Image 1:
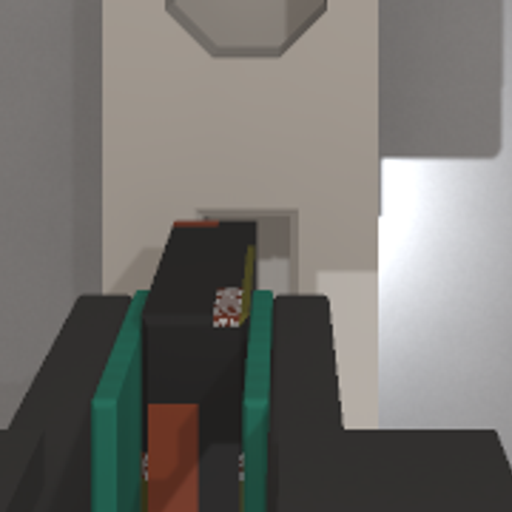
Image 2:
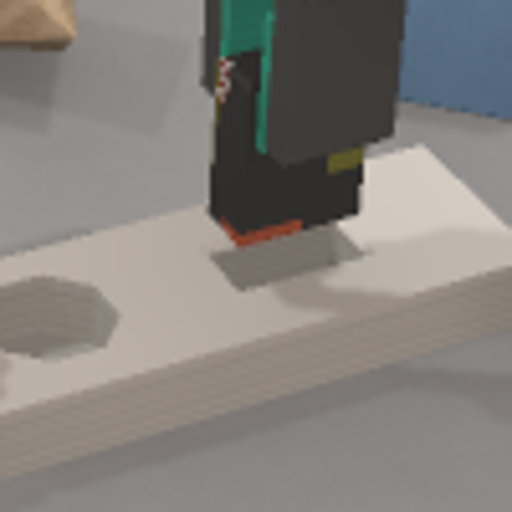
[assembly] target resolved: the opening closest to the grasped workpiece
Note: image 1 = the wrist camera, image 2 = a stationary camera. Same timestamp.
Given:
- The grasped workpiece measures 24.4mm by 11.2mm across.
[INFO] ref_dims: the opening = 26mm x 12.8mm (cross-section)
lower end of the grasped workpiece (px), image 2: [283, 218]
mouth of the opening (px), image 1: [246, 306]
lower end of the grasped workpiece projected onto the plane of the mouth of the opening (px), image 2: [280, 266]
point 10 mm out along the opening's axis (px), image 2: [291, 204]
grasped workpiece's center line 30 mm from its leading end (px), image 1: [197, 417]
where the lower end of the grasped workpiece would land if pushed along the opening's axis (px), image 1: [221, 280]
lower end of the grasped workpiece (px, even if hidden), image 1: [216, 308]
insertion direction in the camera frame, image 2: [-0.07, 0.81, 0.58]
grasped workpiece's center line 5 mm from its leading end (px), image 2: [285, 195]
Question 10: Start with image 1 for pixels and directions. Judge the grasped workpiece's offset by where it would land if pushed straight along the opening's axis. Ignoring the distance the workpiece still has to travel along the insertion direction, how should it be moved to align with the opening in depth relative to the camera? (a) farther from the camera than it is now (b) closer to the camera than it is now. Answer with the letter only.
a
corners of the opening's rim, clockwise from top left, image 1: [202, 218], [290, 218], [290, 395], [202, 395]
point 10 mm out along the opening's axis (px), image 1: [243, 335]
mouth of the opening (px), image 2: [288, 250]
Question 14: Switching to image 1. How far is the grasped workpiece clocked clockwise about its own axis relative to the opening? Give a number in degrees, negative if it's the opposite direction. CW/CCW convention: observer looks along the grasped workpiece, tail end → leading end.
0
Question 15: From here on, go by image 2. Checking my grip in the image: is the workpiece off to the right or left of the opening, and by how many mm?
Left, 1 mm
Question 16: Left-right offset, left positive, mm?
1 mm
